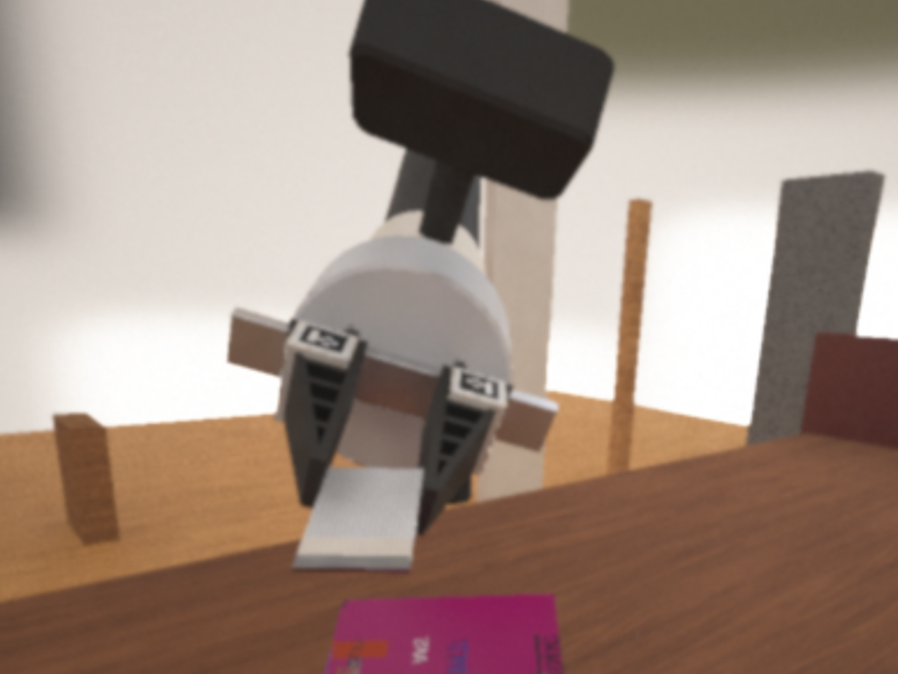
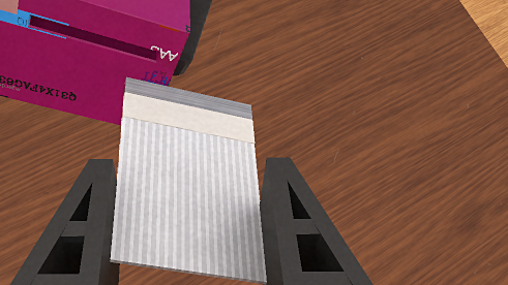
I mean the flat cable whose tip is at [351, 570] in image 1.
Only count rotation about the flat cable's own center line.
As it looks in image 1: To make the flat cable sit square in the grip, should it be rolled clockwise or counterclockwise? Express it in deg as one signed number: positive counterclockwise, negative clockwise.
-16
